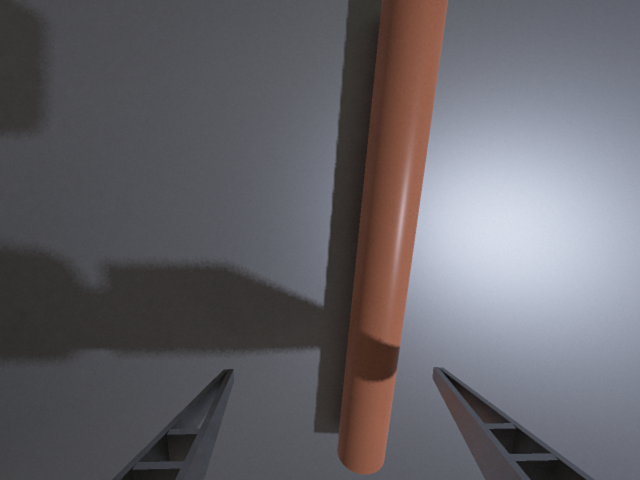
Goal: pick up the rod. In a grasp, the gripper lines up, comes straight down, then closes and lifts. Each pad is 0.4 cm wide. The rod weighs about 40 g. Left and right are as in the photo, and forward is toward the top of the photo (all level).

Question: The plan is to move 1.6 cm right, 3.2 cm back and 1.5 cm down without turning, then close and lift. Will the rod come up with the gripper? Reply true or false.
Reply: true

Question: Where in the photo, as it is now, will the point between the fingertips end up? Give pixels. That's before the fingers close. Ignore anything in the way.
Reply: (368, 417)

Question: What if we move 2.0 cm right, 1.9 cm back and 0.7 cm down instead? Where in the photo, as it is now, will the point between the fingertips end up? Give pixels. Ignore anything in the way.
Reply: (386, 405)

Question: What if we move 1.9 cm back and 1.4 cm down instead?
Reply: (331, 394)
